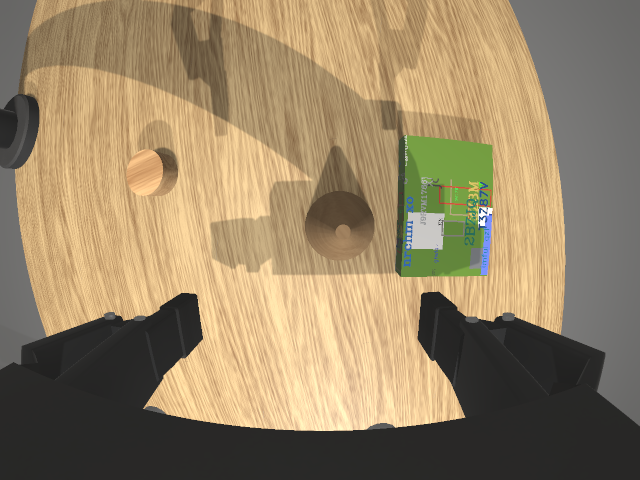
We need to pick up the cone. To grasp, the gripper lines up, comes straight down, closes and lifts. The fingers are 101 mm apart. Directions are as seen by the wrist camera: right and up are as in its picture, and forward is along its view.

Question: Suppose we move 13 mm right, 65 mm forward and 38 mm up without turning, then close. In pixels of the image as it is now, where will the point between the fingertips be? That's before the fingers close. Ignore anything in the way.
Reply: [331, 235]

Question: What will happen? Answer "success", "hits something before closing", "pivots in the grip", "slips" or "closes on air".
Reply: success

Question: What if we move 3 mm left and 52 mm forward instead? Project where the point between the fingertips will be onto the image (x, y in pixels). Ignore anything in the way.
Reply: [304, 298]

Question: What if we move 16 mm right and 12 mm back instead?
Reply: [346, 328]
